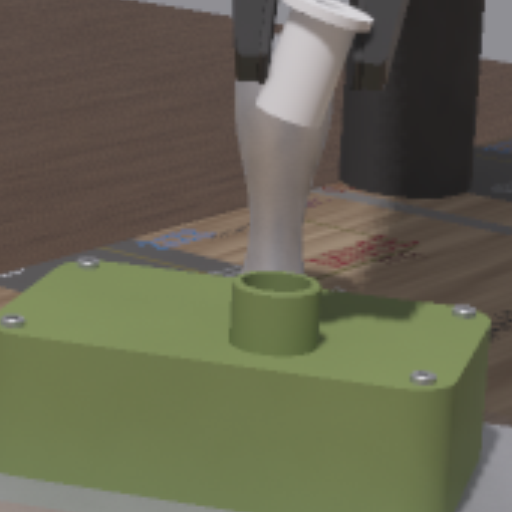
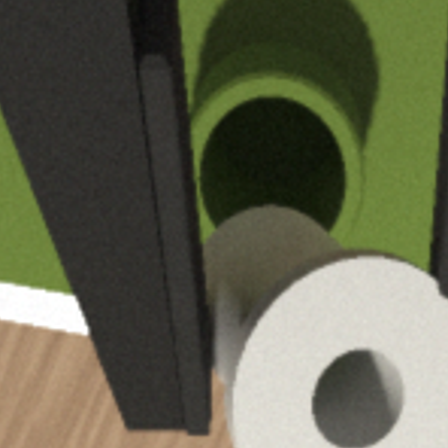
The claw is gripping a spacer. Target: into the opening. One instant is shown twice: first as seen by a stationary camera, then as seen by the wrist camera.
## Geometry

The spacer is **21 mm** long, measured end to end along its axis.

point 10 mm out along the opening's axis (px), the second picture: (270, 215)
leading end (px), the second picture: (267, 299)
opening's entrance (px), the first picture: (277, 282)
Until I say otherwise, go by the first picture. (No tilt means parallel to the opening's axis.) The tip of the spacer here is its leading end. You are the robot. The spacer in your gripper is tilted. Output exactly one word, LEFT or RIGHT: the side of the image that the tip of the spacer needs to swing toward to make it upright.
RIGHT
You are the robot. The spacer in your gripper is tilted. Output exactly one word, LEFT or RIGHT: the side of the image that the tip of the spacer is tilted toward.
LEFT
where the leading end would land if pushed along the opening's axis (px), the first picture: (277, 282)
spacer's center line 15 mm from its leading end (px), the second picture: (328, 367)
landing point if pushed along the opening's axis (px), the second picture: (274, 179)
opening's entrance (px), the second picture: (272, 181)
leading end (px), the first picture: (287, 114)
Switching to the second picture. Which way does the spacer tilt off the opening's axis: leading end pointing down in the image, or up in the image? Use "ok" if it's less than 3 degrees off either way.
ok
